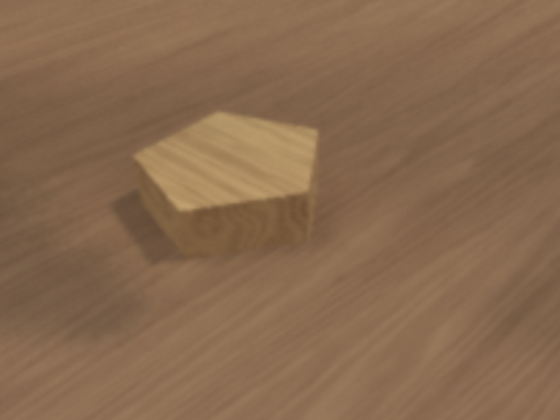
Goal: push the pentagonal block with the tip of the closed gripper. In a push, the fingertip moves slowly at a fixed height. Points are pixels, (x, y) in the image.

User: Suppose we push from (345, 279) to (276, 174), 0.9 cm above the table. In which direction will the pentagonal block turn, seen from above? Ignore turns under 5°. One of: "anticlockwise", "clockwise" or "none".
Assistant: anticlockwise
